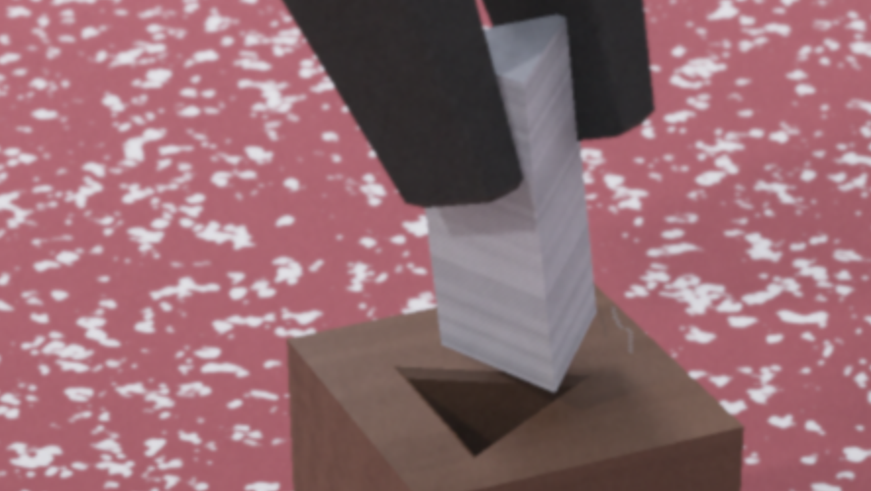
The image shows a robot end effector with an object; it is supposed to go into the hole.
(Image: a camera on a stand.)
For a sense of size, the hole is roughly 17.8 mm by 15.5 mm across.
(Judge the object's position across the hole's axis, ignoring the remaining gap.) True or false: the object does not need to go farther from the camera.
True
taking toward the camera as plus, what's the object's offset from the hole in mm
-5.4 mm
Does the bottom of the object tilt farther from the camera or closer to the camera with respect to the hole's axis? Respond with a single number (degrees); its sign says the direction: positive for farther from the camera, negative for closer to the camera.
0
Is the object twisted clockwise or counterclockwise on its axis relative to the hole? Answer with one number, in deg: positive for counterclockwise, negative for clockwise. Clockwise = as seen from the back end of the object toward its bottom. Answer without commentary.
+20
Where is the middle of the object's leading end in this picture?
[530, 348]
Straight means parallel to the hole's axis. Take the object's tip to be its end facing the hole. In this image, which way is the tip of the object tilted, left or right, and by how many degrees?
Right, 6 degrees
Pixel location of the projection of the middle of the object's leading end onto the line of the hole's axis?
[485, 374]
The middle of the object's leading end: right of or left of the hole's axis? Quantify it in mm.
4.7 mm right
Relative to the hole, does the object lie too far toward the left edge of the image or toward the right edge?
It lies too far toward the right edge.
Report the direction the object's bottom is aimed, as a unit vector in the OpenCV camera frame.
[0.11, 0.85, 0.52]
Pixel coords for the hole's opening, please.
[485, 399]
